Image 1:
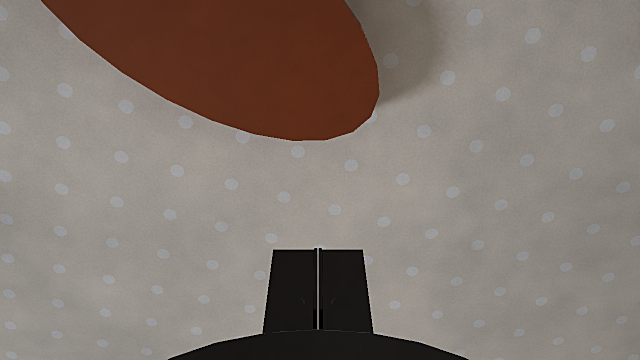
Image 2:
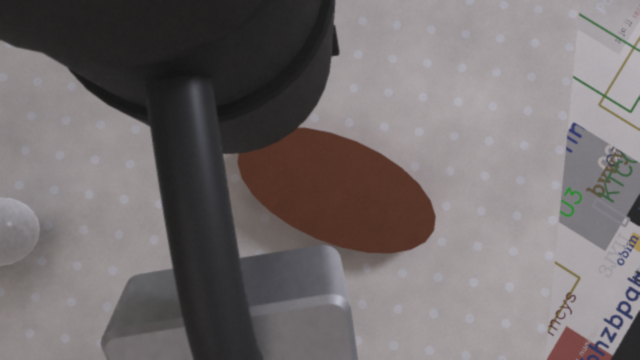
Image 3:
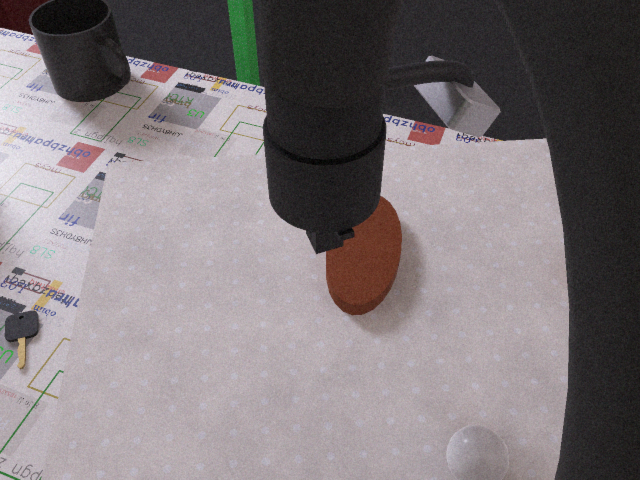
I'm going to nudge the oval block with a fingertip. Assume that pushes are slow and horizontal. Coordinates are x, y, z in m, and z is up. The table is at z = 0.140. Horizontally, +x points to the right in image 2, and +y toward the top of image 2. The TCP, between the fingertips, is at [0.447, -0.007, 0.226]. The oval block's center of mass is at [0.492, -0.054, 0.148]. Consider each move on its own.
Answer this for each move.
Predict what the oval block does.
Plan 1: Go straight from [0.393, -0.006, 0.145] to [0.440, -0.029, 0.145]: It slides along with almost no turn.
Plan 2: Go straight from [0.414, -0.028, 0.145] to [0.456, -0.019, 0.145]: It slides, and turns clockwise by about 15° (seen from above).
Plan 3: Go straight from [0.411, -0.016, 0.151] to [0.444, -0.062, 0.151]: It slides, and turns counterclockwise by about 25° (seen from above).
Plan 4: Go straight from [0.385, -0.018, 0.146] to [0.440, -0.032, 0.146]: It slides along with almost no turn.
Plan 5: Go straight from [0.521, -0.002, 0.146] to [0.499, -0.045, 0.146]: It slides along with almost no turn.
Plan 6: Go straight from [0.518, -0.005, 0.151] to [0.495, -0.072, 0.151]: It slides, and turns clockwise by about 15° (seen from above).
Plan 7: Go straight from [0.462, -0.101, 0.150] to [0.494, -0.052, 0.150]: It slides along with almost no turn.
